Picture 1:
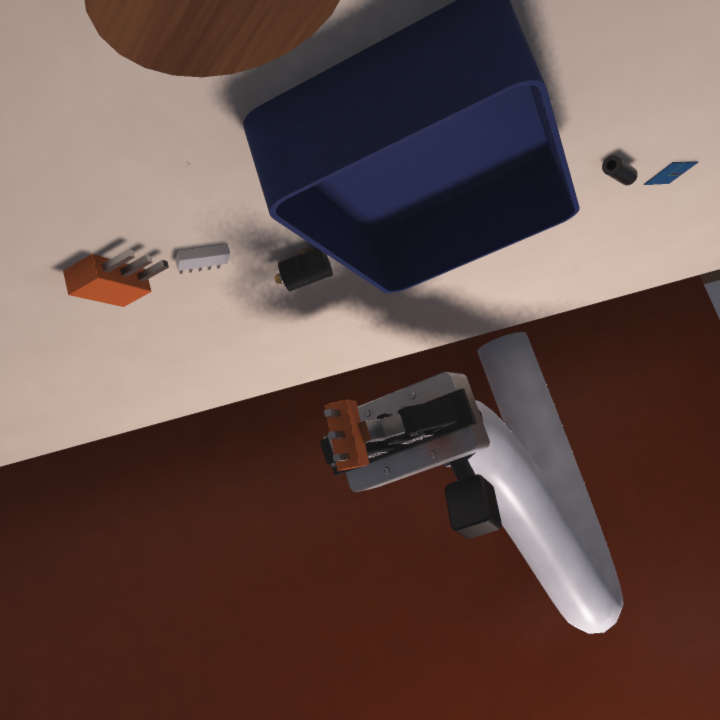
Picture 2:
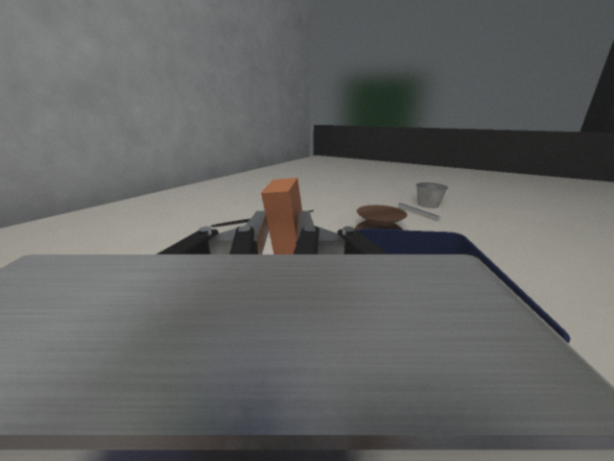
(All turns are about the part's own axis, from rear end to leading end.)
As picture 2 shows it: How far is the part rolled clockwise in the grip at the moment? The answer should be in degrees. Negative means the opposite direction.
-7

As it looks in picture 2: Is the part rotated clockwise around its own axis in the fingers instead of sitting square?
No
